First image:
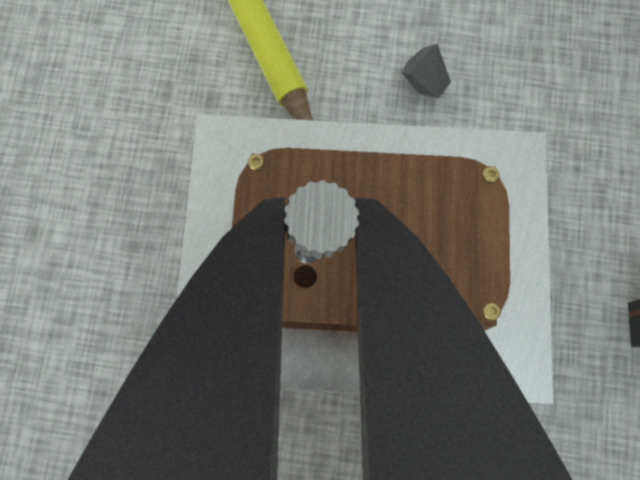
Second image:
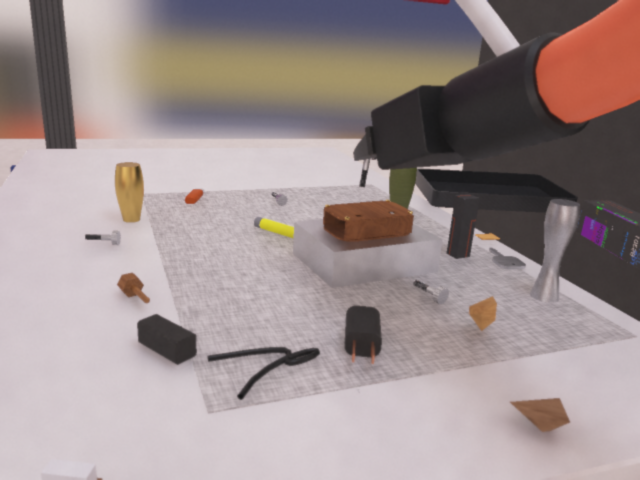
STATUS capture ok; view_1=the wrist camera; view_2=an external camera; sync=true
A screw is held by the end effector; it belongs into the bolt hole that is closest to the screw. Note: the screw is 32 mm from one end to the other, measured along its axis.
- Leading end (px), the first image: (307, 252)
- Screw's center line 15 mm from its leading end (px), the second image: (365, 170)

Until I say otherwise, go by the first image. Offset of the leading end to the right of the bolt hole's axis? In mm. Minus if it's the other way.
1

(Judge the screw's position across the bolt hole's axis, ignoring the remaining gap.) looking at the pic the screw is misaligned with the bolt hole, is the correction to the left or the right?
to the left
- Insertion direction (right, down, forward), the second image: [-0.05, 0.93, 0.35]

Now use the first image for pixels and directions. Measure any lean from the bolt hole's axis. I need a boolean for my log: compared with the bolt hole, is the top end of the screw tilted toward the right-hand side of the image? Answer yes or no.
yes

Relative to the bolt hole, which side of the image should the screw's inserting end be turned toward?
Right
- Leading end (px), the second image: (362, 186)
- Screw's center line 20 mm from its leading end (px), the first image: (315, 231)

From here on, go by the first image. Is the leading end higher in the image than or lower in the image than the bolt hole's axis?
Higher
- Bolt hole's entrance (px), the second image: (359, 215)

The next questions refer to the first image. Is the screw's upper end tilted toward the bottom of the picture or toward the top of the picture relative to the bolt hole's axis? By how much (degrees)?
0°
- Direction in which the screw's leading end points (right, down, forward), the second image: [-0.15, 0.94, 0.31]
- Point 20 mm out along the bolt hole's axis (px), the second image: (360, 193)
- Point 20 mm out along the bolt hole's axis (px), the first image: (303, 261)
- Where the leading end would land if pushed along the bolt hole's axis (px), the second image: (359, 214)
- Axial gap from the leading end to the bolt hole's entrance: 26 mm
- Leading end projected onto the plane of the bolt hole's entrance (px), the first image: (308, 273)
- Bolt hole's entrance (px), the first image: (305, 275)
